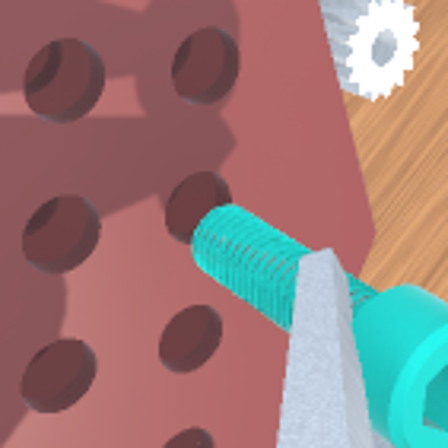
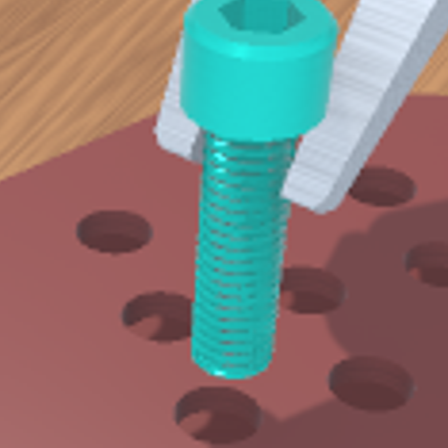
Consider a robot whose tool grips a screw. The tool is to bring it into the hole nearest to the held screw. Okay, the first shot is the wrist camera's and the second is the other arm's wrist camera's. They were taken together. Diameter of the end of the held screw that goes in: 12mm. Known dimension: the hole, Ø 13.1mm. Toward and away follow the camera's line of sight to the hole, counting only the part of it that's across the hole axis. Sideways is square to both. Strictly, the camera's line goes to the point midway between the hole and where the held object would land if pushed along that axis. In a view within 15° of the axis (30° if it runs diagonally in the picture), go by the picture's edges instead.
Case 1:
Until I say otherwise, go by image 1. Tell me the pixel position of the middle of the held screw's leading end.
(221, 237)
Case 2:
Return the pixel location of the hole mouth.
(198, 208)
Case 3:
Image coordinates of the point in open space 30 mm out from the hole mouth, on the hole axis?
(306, 278)
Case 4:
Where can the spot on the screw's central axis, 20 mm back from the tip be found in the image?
(295, 288)
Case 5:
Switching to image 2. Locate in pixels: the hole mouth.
(218, 414)
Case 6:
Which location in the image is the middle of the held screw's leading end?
(231, 354)
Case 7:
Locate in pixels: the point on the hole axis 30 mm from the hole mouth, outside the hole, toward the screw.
(232, 243)
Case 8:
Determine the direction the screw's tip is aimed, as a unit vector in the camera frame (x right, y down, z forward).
[-0.02, 0.73, 0.69]
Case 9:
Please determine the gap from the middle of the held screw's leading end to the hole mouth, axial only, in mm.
9.9
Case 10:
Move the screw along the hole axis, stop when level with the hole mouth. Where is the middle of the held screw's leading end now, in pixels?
(226, 407)
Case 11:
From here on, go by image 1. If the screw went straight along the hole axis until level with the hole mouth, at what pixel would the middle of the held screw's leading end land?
(189, 216)
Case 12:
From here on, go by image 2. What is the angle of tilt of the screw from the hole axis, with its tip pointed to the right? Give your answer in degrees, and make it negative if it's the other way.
0
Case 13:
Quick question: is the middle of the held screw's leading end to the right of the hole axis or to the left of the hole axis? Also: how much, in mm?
1.1 mm right
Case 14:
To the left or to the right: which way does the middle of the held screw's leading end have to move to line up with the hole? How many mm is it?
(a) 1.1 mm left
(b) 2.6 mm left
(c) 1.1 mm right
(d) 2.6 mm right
a
